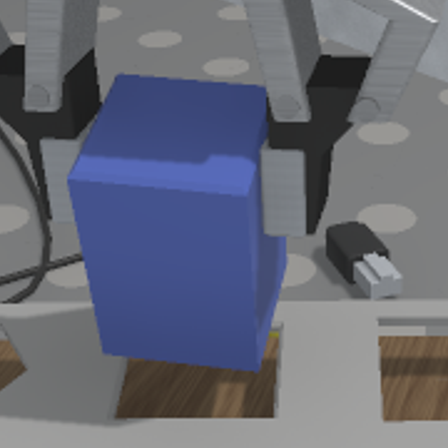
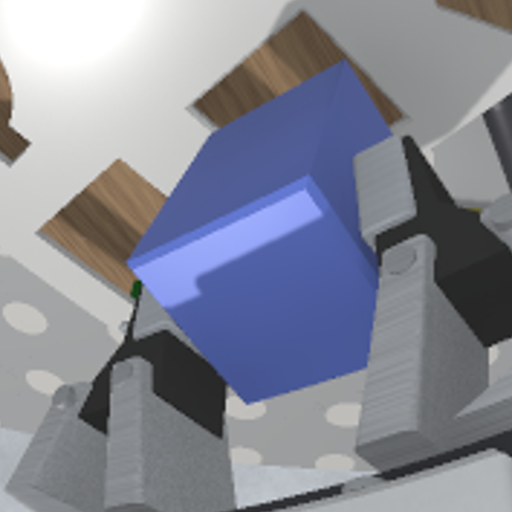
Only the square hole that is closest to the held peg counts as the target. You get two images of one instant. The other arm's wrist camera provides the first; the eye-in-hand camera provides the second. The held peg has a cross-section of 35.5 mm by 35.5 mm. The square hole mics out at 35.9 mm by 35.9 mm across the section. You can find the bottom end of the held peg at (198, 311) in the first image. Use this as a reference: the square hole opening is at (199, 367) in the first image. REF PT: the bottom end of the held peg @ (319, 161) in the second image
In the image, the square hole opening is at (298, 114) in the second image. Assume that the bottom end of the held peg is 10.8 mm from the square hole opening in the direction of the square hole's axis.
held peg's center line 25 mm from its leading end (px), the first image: (189, 229)
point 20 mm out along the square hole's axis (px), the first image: (192, 295)
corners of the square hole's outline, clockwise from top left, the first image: (133, 324), (279, 323), (273, 415), (111, 416)
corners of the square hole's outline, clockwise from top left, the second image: (189, 108), (303, 12), (407, 120), (293, 199)
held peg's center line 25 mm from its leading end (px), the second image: (301, 221)
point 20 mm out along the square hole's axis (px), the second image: (295, 165)
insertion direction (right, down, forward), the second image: [0.11, -0.56, 0.82]
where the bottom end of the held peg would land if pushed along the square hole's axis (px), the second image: (319, 134)
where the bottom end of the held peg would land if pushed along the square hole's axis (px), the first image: (202, 349)
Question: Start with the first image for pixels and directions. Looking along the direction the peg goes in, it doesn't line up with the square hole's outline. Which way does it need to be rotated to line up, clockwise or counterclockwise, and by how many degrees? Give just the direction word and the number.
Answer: counterclockwise 9
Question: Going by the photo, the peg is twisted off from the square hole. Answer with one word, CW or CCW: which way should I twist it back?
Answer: CCW
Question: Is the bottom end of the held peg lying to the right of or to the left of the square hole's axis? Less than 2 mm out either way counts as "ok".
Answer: ok
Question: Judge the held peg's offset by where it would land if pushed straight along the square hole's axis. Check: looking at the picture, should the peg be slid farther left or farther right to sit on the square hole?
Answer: Farther left
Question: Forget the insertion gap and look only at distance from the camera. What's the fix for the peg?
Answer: Move it toward the camera.
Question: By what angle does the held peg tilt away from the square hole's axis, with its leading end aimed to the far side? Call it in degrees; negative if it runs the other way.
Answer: 11
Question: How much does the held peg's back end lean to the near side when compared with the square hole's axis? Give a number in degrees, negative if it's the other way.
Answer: 11
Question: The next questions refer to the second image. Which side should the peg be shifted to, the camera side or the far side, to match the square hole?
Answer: The camera side, 5.3 mm.
